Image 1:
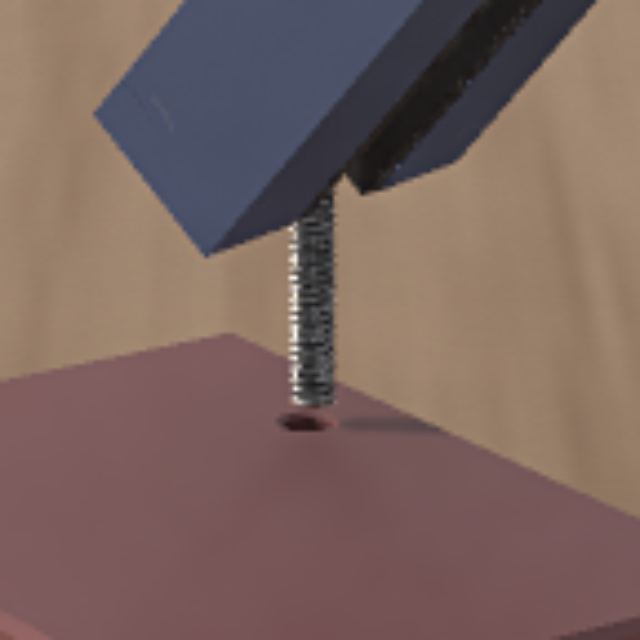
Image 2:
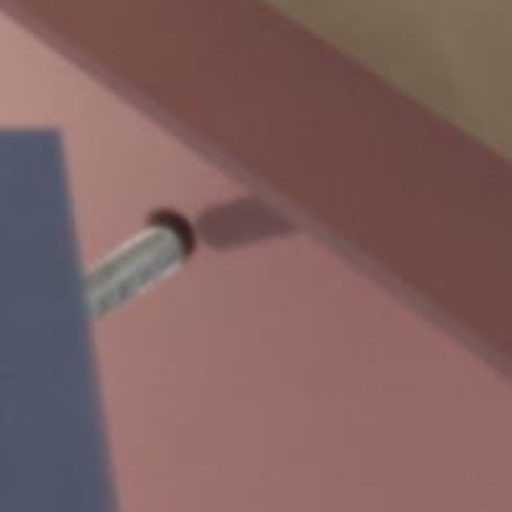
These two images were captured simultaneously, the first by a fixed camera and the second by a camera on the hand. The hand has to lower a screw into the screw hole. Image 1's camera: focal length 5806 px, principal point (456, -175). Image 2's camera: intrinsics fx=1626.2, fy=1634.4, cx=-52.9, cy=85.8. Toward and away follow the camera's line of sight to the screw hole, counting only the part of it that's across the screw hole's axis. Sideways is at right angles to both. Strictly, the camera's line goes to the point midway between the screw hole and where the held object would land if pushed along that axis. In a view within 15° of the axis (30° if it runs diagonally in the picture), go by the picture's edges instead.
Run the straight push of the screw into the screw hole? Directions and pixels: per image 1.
Yes. It's lined up and straight, so push it straight in.
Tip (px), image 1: (313, 401)
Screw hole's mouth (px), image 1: (307, 421)
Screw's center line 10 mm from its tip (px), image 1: (313, 254)
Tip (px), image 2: (164, 248)
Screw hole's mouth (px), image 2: (170, 236)
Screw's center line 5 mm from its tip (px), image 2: (117, 278)
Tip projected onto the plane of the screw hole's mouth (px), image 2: (177, 239)
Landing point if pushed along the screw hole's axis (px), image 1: (314, 423)
